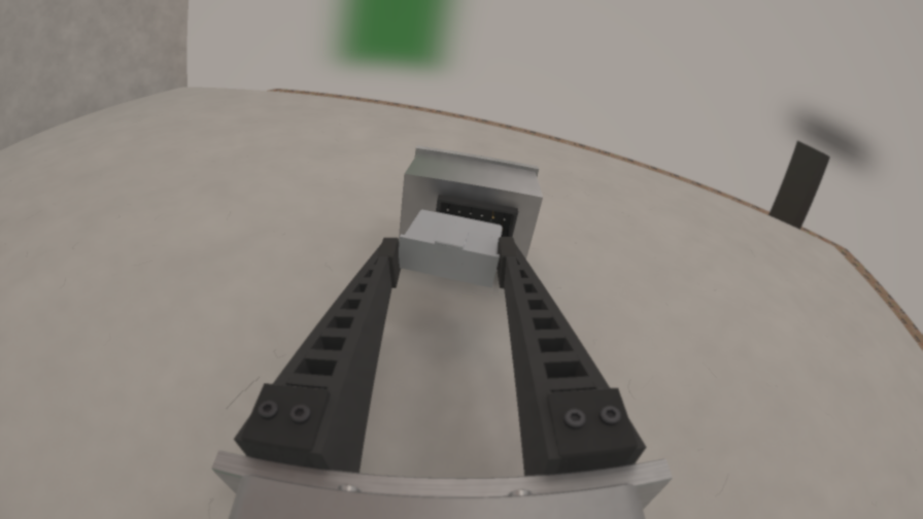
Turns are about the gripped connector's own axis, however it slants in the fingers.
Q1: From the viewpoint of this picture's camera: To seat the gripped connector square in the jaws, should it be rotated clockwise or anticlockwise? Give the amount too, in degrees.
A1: anticlockwise, 8.2°
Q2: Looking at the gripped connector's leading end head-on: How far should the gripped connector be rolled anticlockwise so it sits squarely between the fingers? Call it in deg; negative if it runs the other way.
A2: -8.2
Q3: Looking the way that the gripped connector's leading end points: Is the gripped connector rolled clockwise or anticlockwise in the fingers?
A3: clockwise
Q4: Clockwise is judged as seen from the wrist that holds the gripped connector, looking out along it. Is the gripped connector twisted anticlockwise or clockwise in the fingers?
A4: clockwise
